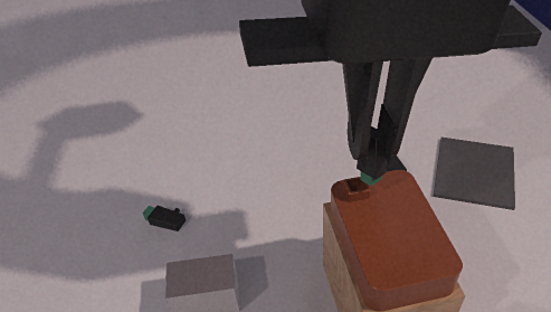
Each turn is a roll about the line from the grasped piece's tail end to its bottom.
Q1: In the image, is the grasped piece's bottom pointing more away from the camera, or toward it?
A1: Away
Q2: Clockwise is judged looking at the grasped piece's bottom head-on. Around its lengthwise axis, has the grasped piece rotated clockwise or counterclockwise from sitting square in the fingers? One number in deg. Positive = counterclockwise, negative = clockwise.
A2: -29
